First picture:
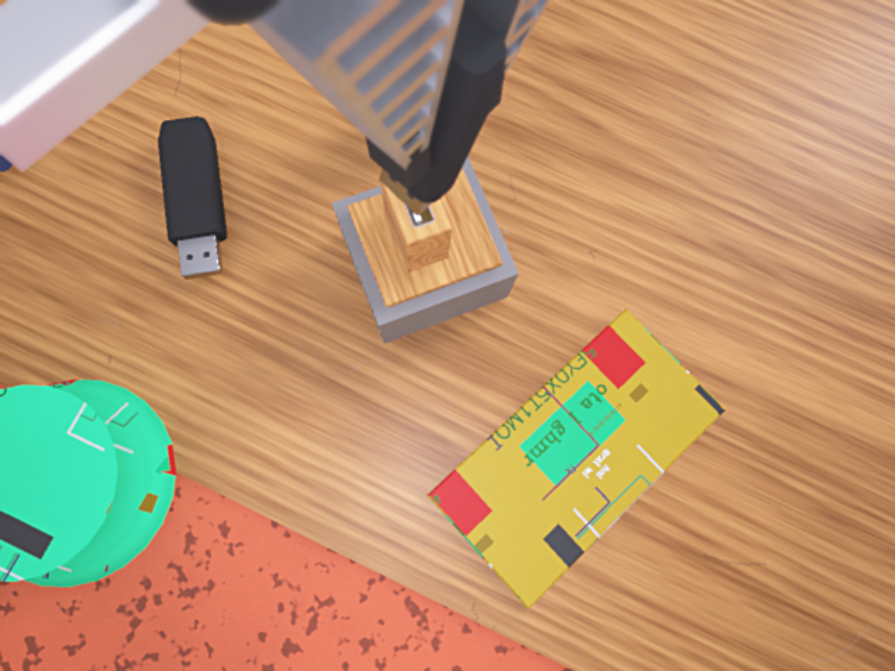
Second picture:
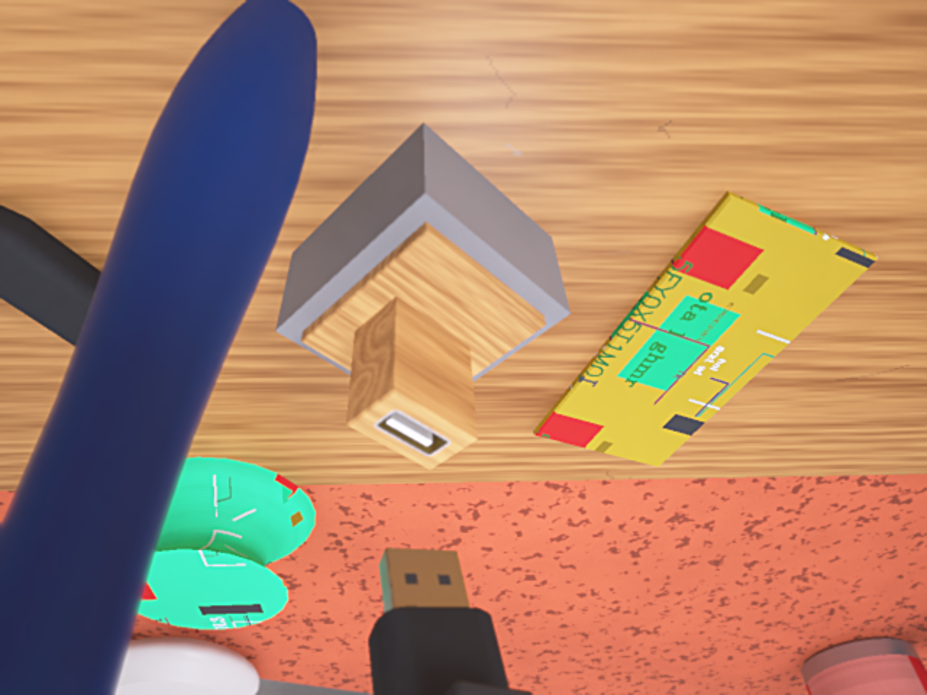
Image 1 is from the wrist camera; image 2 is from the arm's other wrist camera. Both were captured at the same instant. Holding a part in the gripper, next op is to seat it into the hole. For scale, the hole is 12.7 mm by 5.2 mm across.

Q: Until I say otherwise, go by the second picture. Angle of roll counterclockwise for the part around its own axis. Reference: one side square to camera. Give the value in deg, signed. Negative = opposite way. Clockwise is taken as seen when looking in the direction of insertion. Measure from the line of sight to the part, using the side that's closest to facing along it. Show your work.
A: Across its tip, its midline runs from x=381, y=555 to x=453, y=558
Square to the camera, that would run from x=380, y=564 to x=455, y=549
So it's rolled about 23° clockwise
Answer: -23
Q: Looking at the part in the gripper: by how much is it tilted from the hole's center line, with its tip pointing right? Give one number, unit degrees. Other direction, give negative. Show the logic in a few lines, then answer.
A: Tip at x=418, y=556
10 mm back along its center line: x=428, y=613
If it were straight, that would be at x=418, y=618
The difference has a component of 9.6 px right
At about 6.77 px/mm, that's 9.6 / 6.77 = 1.4 mm
Its back end leans asin(1.4 / 10) = 8° that way, so its tip points left
Answer: -8
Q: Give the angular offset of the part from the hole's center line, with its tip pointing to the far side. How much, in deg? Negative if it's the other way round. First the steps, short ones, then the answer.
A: Tip at x=418, y=556
10 mm back along its center line: x=428, y=613
If it were straight, that would be at x=418, y=618
The difference has a component of 3.5 px to the near side
At about 3.01 px/mm, that's 3.5 / 3.01 = 1.2 mm
Its back end leans asin(1.2 / 10) = 7° that way, so its tip points to the far side
Answer: +7
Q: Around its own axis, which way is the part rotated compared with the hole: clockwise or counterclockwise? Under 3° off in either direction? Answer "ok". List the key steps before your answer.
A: Across its tip, its midline runs from x=381, y=555 to x=453, y=558
Matched to the hole, that would run from x=389, y=545 to x=445, y=568
So it's rolled about 25° counterclockwise
Answer: counterclockwise
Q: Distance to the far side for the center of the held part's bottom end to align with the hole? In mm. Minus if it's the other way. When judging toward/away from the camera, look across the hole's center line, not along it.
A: -6.6
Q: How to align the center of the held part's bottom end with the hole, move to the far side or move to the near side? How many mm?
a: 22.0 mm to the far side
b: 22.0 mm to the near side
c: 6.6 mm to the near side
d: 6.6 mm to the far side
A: c
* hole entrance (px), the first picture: x=415, y=201
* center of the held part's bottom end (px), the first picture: x=404, y=192
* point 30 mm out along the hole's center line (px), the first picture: x=414, y=143
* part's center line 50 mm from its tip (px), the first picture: x=455, y=43
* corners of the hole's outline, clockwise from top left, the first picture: x=397, y=183, x=416, y=176, x=434, y=220, x=414, y=227
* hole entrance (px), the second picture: x=413, y=433
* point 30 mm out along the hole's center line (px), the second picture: x=412, y=600
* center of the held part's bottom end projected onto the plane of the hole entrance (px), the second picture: x=417, y=457
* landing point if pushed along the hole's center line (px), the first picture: x=406, y=225
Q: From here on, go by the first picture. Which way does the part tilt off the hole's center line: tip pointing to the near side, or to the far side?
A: near side
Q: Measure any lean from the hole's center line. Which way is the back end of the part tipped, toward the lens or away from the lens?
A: Away from the lens
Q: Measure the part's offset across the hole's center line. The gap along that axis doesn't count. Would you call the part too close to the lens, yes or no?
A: Yes
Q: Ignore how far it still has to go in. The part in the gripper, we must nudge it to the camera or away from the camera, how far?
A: Away from the camera, 6.2 mm.
